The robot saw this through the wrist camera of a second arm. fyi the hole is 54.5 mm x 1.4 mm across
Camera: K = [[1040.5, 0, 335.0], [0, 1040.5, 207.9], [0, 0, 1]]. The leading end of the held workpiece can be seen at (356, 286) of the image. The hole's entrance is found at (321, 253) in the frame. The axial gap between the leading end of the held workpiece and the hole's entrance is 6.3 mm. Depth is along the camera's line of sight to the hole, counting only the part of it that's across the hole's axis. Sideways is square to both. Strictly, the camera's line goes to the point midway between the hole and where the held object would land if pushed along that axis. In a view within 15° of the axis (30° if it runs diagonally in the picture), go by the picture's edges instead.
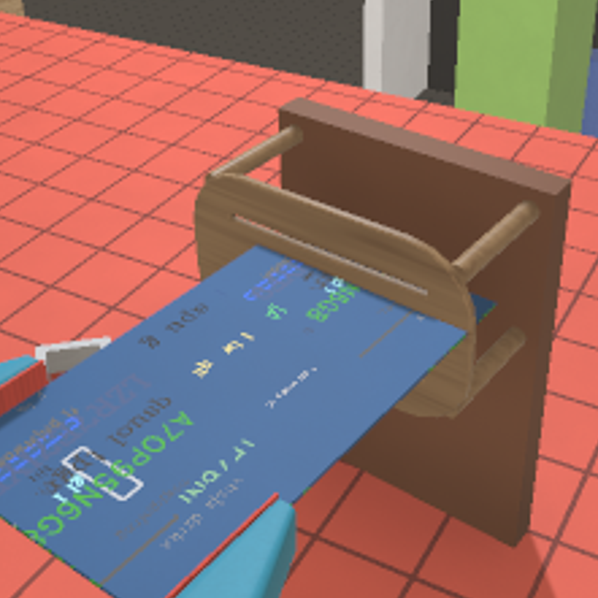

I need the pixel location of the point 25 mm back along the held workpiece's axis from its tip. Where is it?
(282, 345)
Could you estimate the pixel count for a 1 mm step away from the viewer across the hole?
3.0
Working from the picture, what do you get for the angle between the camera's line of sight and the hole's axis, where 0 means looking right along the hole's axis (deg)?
48
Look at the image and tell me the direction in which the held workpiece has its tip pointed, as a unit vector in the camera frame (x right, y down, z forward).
[0.59, -0.40, 0.70]
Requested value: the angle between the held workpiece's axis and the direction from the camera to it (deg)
47
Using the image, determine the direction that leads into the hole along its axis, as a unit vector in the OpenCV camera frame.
[0.59, -0.41, 0.69]
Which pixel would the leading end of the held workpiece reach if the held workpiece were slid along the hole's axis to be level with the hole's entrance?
(373, 273)
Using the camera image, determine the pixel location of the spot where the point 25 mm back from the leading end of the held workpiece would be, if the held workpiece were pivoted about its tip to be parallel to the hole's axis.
(282, 346)
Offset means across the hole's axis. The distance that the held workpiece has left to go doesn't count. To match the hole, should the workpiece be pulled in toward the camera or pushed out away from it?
Pushed out
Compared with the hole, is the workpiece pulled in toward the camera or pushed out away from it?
Pulled in
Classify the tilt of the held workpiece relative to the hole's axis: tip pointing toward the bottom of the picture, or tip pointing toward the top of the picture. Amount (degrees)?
0°
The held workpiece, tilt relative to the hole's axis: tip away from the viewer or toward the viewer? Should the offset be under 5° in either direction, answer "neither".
neither
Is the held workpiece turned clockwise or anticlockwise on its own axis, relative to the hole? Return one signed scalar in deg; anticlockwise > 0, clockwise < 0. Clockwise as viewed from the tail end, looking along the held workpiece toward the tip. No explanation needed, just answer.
-1
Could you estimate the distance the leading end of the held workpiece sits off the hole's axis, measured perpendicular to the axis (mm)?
14
